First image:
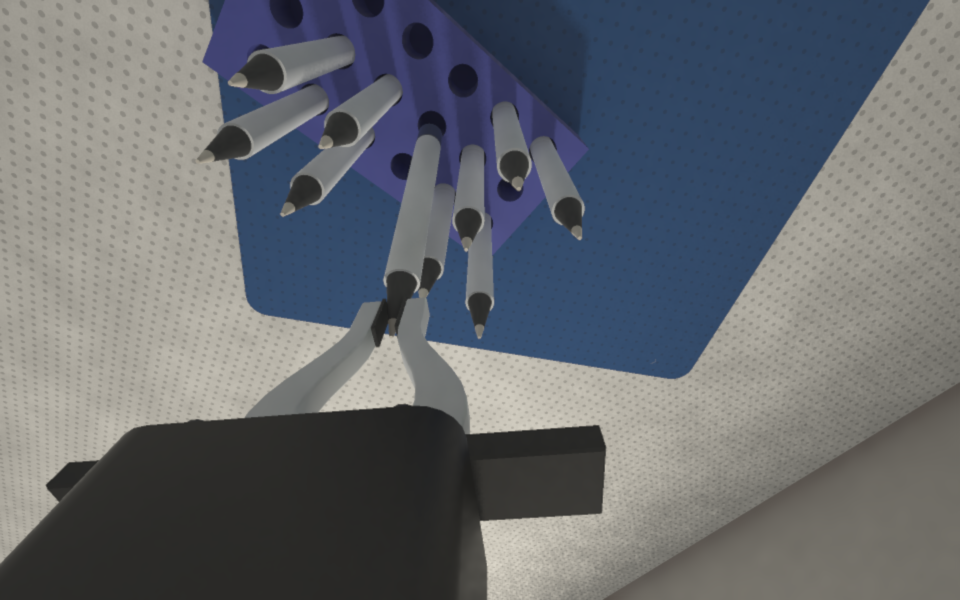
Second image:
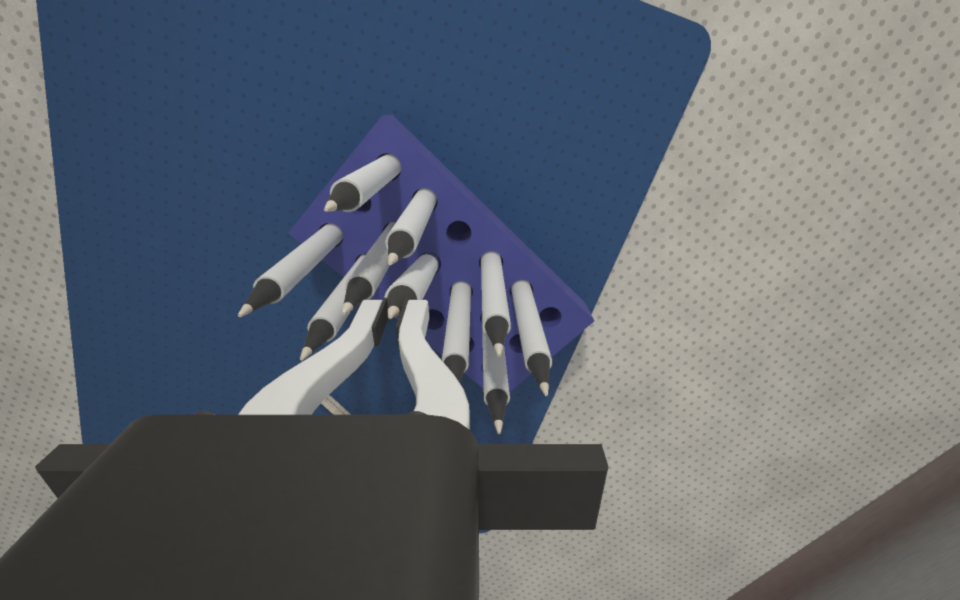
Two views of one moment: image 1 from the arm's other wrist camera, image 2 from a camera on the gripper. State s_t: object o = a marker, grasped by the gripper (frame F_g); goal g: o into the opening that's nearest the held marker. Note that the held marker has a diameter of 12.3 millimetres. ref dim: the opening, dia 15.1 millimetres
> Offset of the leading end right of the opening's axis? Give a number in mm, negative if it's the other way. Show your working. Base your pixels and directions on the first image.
Leading end at (430,134), opening at (432,126)
Gap along the axis ≈ 5.7 mm
Pushed straight in, it lands at (431,132)
Its miss has a component of 0.8 px left
Scale that way ≈ 1.9 px/mm
Offset = 0.8 / 1.9 = 0.4 mm
So: -0.4
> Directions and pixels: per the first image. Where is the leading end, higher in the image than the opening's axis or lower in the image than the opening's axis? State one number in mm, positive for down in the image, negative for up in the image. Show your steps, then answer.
Leading end at (430,134), opening at (432,126)
Gap along the axis ≈ 5.7 mm
Pushed straight in, it lands at (431,132)
Its miss has a component of 6.0 px down in the image
Scale that way ≈ 2.01 px/mm
Offset = 6.0 / 2.01 = 3.0 mm
So: 3.0
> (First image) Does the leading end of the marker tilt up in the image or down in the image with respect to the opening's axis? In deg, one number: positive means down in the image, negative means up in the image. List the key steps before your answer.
Leading end at (430,134)
50 mm back along its center line: (420,186)
If it were straight, that would be at (418,162)
The difference has a component of 25.0 px down in the image
At about 2.33 px/mm, that's 25.0 / 2.33 = 10.7 mm
Its rear end leans asin(10.7 / 50) = 12° that way, so its leading end points up in the image
So: -12
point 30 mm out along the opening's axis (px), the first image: (425,140)
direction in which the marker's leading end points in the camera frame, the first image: [0.01, -0.73, 0.68]
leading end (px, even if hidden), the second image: (428,262)
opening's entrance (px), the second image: (428,264)
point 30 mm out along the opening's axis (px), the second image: (423,282)
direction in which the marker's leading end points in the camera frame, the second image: [-0.04, -0.22, 0.98]
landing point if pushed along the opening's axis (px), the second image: (429,259)
